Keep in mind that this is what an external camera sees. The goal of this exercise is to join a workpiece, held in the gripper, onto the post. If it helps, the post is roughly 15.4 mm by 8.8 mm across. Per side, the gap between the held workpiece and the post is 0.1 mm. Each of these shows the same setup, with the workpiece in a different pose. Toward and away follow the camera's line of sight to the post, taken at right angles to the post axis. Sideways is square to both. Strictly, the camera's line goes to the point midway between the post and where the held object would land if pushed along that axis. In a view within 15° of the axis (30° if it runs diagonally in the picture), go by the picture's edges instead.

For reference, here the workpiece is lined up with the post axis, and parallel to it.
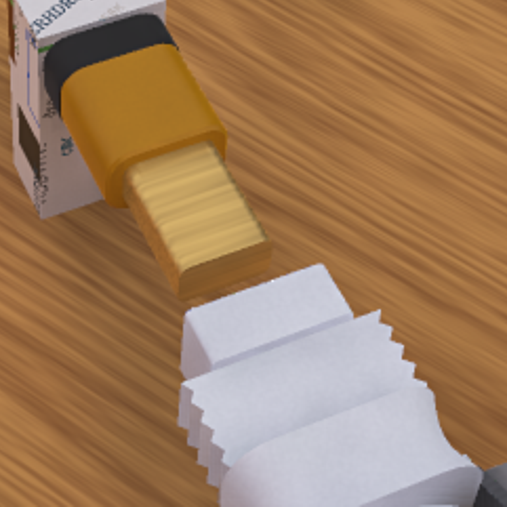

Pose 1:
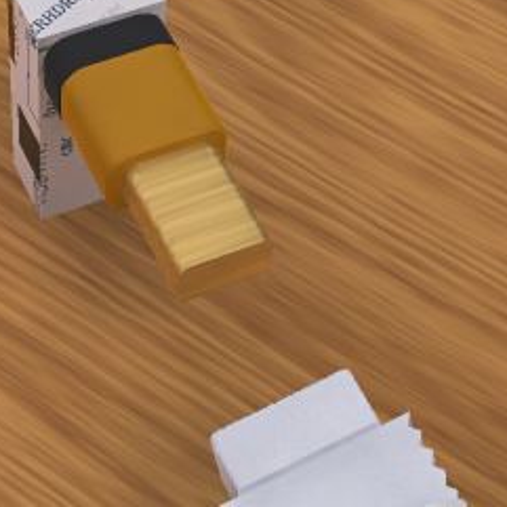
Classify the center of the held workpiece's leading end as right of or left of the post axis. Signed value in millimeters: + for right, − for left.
-3

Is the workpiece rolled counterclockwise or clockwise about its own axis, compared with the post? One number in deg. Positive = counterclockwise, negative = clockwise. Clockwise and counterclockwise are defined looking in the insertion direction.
12
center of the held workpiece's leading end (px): x=283, y=424
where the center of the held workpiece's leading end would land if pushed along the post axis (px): x=219, y=307

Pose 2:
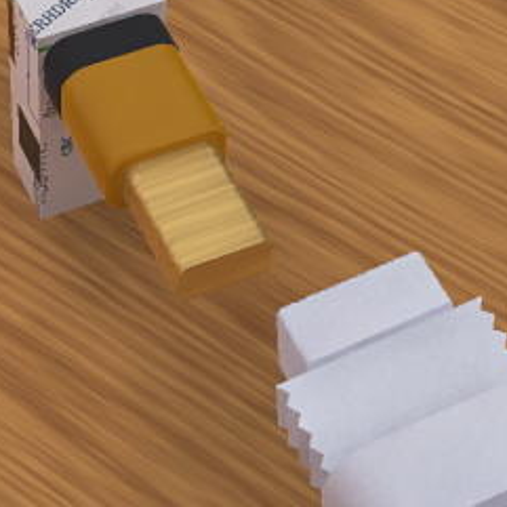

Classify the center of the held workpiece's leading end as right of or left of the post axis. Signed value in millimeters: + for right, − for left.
13

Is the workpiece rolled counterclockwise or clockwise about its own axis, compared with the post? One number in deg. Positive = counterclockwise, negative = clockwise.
7
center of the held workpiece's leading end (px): x=347, y=308
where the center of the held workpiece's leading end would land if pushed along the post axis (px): x=291, y=216
